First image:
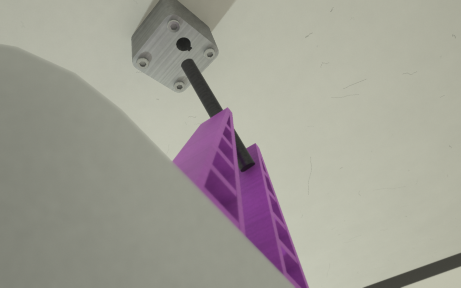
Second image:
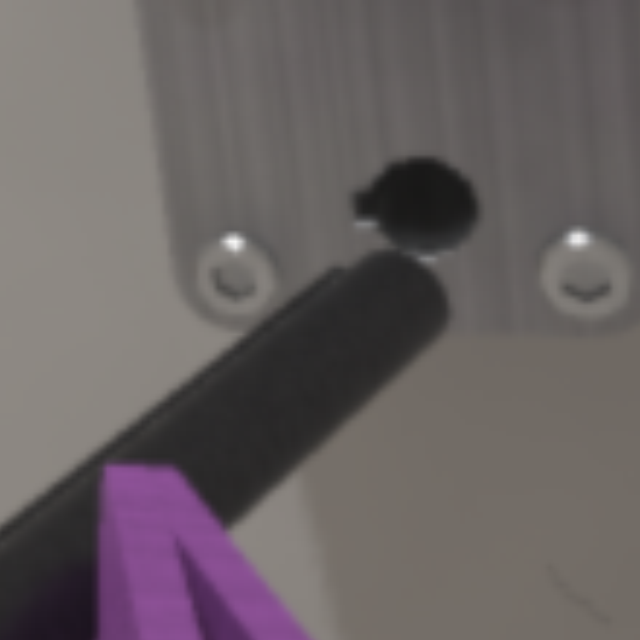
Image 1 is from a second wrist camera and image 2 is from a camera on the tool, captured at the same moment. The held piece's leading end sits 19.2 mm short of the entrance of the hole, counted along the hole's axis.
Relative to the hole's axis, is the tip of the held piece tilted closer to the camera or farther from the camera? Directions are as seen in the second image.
closer

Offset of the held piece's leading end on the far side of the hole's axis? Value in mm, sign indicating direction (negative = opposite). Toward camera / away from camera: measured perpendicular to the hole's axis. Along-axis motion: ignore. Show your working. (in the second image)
The second image: tip at [399, 298], hole at [422, 207]
The first image: tip at [187, 63], hole at [183, 44]
Let g be the gap along the axis, d the offset away from the second image's camera, and s the offset to the right in the second image
s ≈ -0.3 mm
In the second image it looks 6.4 mm out along the axis: 0.38 g + 0.93 d = 6.4
In the first image it looks 9.7 mm out along the axis: 0.48 g - 0.3 d - 0.82 s = 9.7
Solving: g = 19.1 mm, d = -0.9 mm
Answer: -0.9

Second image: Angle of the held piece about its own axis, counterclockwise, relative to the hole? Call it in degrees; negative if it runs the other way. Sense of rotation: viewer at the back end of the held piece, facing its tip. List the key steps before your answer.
Across its tip, its midline runs from [342, 278] to [458, 318]
Matched to the hole, that would run from [342, 289] to [458, 307]
So it's rolled about 11° clockwise
Answer: -11

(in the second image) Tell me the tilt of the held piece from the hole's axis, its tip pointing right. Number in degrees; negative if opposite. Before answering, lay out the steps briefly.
Tip at [399, 298]
30 mm back along its center line: [156, 505]
If it were straight, that would be at [347, 536]
The difference has a component of 196.6 px left
At about 19.38 px/mm, that's 196.6 / 19.38 = 10.1 mm
Its back end leans asin(10.1 / 30) = 20° that way, so its tip points right
Answer: 20
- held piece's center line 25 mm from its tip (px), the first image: [208, 99]
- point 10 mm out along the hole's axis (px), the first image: [186, 53]
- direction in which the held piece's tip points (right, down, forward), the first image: [-0.46, -0.79, 0.41]
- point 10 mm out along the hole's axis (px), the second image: [411, 258]
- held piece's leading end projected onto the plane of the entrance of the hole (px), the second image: [421, 195]
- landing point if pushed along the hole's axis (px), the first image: [182, 45]

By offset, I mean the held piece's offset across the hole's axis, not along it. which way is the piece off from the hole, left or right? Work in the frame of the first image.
left

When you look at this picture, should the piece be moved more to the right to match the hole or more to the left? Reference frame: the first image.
right

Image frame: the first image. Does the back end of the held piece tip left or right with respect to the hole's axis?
right

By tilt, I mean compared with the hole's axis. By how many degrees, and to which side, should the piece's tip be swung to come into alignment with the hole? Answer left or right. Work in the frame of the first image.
12 degrees, right
